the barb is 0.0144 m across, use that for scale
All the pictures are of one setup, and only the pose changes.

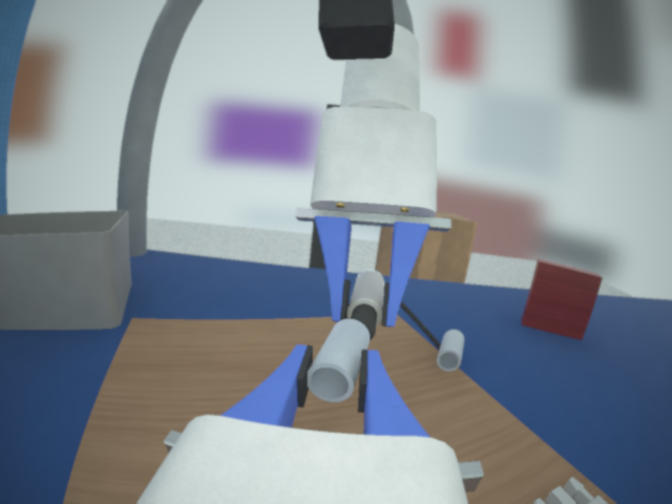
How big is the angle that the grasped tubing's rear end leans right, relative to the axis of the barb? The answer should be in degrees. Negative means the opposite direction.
-5.1
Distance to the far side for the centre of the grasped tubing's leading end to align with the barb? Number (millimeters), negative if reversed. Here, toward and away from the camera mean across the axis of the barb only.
0
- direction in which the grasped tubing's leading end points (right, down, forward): [0.22, -0.24, 0.95]

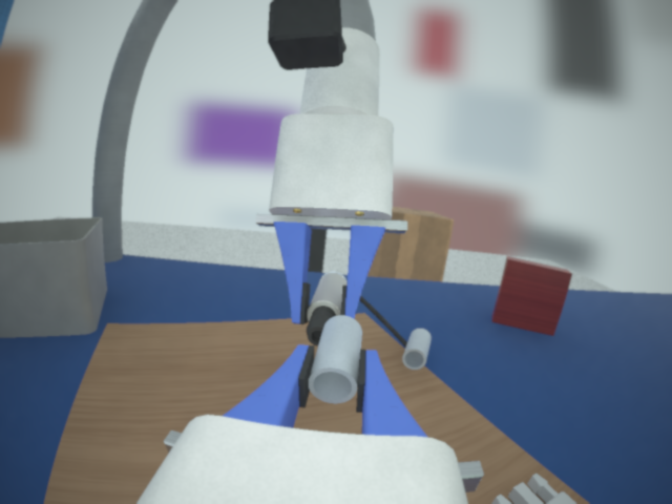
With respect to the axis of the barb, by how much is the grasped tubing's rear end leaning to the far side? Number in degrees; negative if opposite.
4.7
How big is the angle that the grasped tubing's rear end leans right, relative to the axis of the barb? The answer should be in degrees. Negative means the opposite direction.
-0.5
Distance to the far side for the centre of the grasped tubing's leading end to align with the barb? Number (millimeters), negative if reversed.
9
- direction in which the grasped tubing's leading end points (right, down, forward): [0.10, -0.32, 0.94]

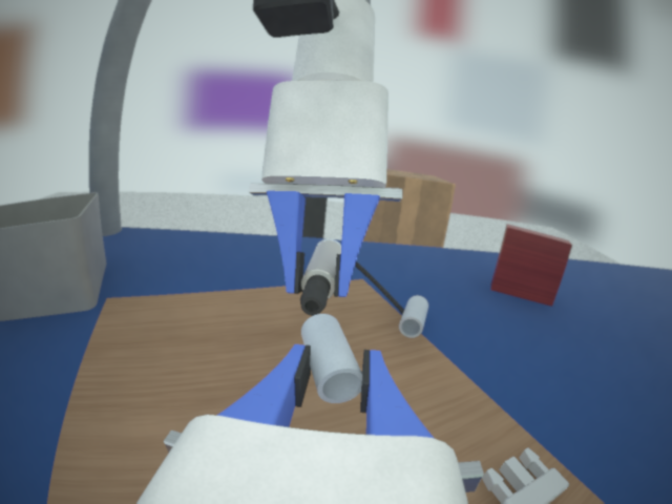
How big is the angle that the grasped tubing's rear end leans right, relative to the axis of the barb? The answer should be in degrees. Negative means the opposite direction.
18.9
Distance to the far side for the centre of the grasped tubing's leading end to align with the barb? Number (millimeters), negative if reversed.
-3
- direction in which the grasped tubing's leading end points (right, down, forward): [-0.26, -0.36, 0.90]

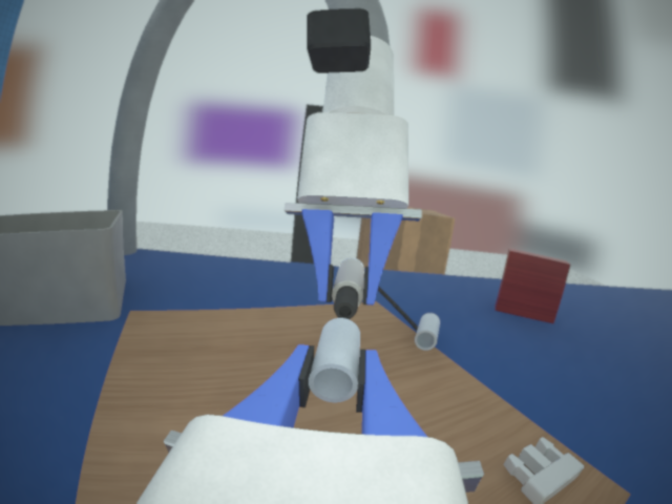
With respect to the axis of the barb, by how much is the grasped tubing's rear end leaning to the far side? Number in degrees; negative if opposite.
0.0
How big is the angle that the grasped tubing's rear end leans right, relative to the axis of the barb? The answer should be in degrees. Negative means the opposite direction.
0.0
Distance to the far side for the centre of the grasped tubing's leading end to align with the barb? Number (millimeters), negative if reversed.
0
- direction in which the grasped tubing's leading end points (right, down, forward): [0.07, -0.25, 0.97]

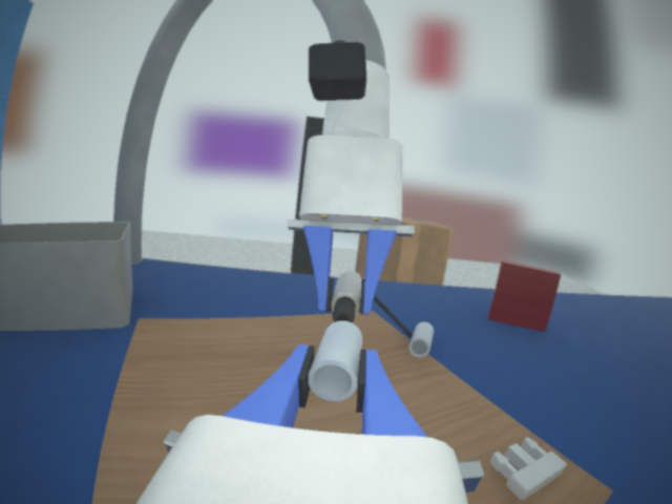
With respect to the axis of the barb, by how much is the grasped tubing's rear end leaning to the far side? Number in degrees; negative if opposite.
-2.3
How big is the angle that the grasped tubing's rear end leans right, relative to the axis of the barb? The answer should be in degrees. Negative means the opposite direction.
-2.3
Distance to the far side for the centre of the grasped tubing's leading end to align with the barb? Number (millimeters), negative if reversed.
9
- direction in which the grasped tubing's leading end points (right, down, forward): [0.10, -0.17, 0.98]

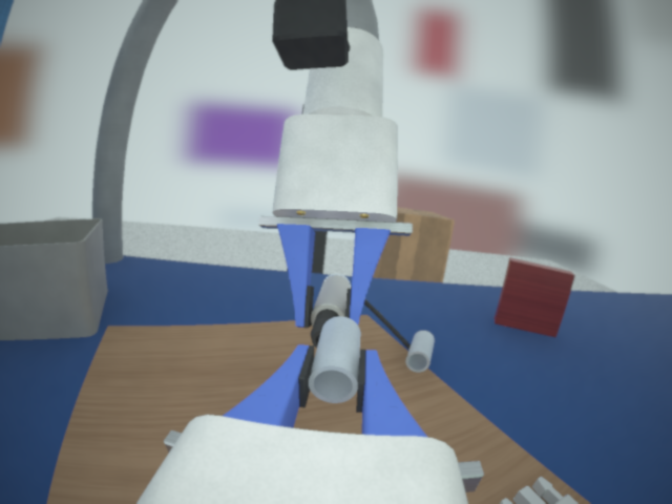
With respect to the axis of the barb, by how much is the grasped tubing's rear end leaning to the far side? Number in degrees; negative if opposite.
2.4
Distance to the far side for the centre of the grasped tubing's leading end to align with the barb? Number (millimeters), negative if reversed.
8
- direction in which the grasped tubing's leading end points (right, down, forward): [0.07, -0.29, 0.95]

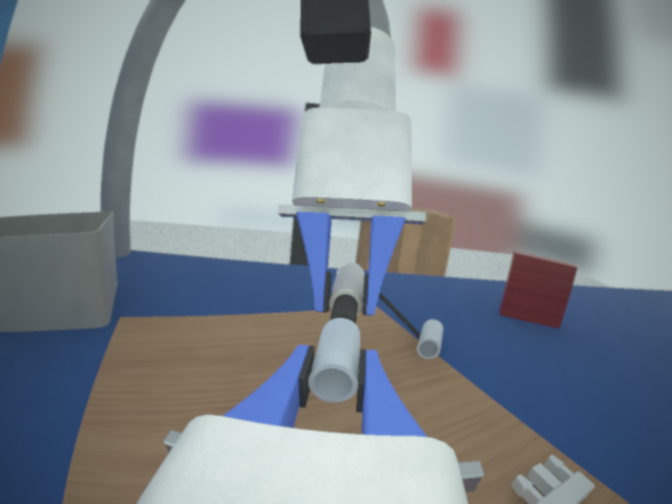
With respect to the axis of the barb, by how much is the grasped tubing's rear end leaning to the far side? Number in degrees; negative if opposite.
-0.2
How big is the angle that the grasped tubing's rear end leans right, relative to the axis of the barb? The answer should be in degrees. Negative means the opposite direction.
0.0
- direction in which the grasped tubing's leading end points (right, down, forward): [0.07, -0.25, 0.97]

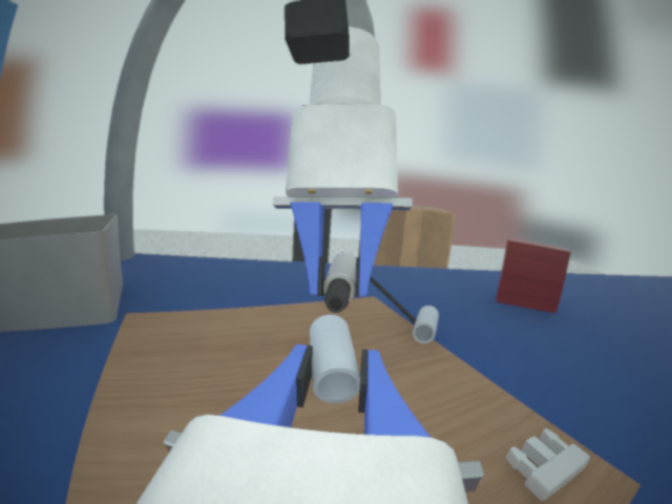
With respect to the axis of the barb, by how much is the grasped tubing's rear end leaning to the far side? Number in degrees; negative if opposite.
2.7
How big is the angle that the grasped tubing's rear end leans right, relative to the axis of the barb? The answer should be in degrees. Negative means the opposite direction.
11.5
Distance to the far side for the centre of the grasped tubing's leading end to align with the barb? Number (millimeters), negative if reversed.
-4
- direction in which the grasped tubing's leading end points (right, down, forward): [-0.11, -0.33, 0.94]
